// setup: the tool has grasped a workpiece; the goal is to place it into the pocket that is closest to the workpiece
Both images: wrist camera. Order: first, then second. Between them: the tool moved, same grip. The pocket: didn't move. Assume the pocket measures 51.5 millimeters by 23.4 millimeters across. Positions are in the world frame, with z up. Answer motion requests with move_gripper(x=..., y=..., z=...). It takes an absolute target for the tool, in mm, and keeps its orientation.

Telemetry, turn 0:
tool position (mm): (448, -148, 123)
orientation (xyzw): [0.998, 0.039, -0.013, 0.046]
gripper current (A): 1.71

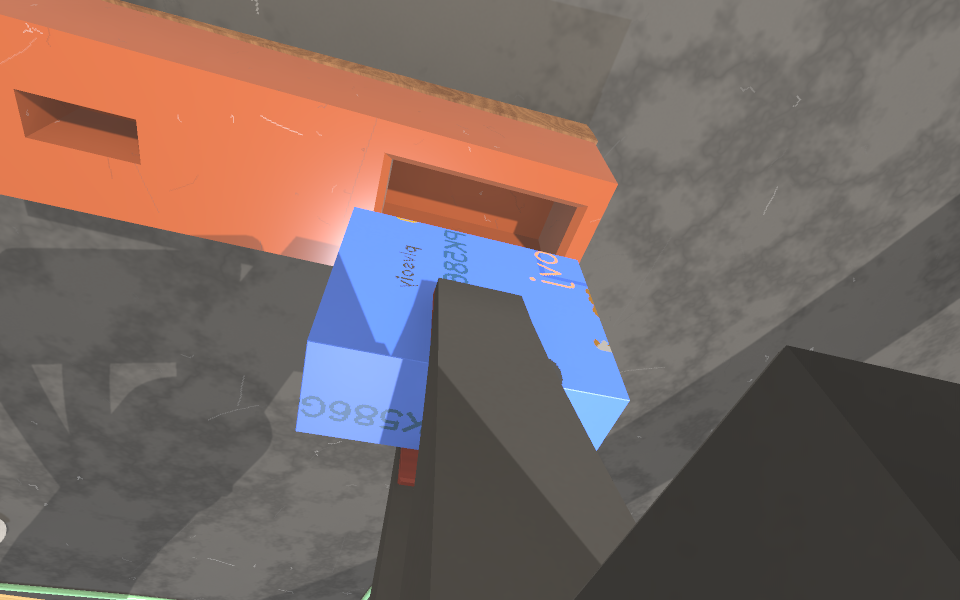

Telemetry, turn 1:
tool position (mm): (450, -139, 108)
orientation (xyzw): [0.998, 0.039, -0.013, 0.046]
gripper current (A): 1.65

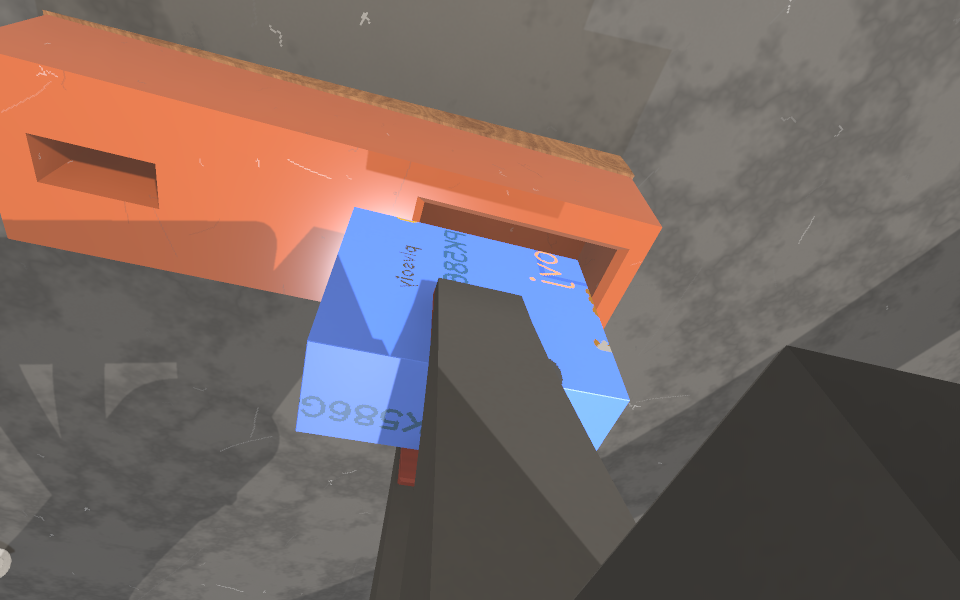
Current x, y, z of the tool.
(450, -139, 108)
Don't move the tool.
move_gripper(x=450, y=-139, z=108)
